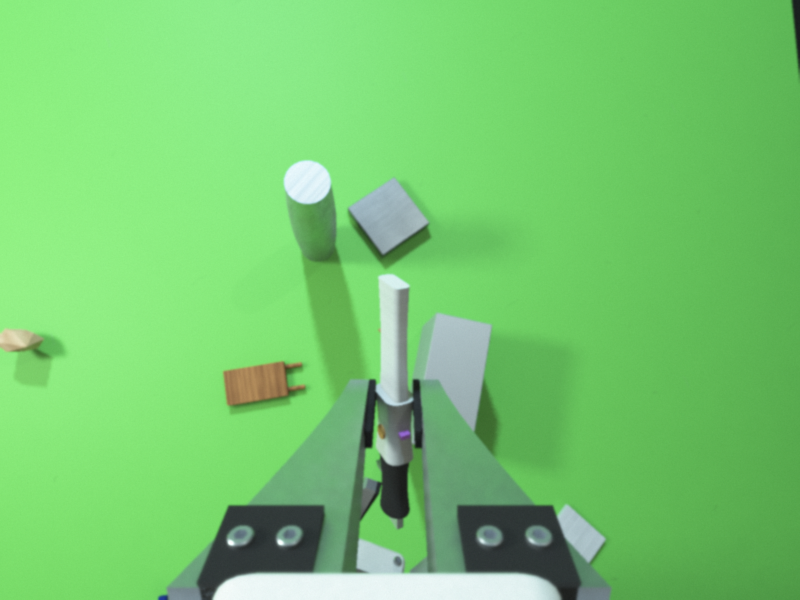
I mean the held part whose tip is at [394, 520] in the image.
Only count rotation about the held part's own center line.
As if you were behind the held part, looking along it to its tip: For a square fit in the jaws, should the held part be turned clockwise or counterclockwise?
Clockwise

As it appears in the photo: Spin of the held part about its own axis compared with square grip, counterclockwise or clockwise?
Counterclockwise

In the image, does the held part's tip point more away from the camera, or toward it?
Away
